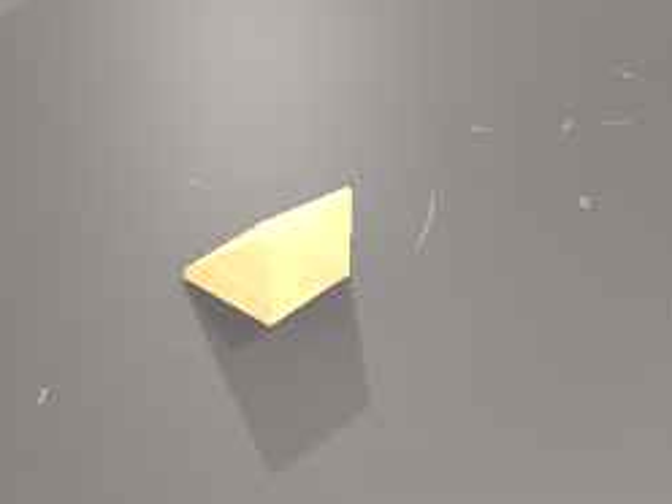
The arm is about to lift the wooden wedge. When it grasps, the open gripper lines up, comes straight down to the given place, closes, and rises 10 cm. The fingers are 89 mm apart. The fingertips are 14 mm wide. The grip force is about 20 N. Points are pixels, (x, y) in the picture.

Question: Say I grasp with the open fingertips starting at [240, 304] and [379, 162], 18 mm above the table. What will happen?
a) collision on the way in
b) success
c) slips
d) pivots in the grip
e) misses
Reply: b
